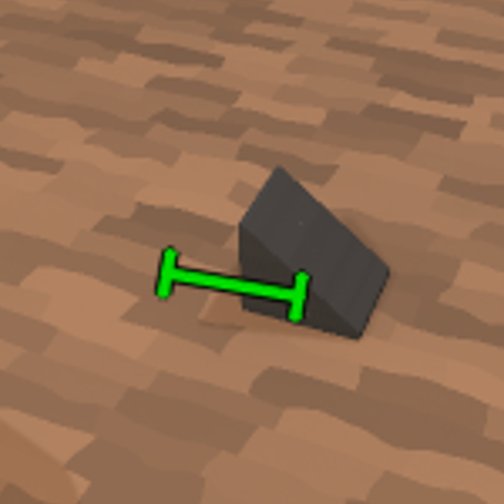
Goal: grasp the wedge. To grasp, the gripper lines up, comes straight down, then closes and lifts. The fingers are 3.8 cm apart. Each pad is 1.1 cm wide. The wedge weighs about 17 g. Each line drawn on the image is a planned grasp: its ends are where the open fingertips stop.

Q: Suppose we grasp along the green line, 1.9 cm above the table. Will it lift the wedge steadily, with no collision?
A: No
